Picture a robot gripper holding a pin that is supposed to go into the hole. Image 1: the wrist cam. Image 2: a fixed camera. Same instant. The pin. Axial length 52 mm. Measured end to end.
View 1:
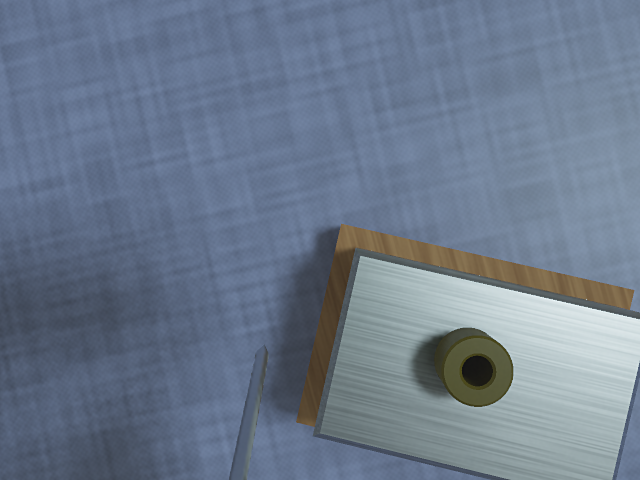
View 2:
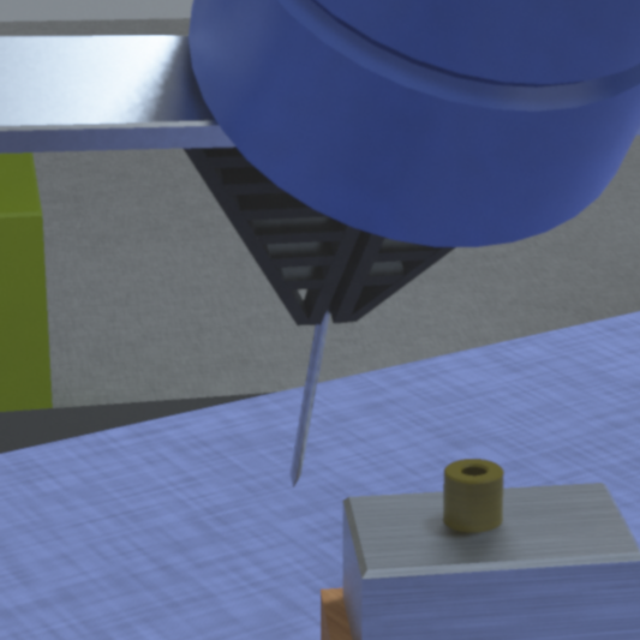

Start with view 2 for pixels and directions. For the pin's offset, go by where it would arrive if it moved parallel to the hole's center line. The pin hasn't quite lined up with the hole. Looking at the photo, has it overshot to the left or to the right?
It has overshot to the left.
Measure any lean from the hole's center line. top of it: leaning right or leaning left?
right
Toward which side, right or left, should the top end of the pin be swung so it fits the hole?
left
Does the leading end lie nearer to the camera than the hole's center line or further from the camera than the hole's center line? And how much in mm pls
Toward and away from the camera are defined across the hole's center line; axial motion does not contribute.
nearer, 8.1 mm
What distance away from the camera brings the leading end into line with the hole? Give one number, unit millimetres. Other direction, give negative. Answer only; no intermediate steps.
+8.1
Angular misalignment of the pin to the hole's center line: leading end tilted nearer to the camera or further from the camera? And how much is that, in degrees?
further, 18 degrees
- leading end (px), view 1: (263, 345)
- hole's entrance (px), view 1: (477, 371)
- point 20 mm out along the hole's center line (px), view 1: (503, 399)
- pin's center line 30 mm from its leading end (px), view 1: (241, 459)
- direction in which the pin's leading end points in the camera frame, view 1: [0.02, -0.33, 0.94]
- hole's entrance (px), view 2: (473, 469)
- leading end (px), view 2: (293, 486)
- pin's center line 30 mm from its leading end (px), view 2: (314, 364)
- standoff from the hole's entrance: 0.2 mm
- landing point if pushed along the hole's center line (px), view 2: (293, 487)
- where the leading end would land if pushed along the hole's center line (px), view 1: (264, 345)
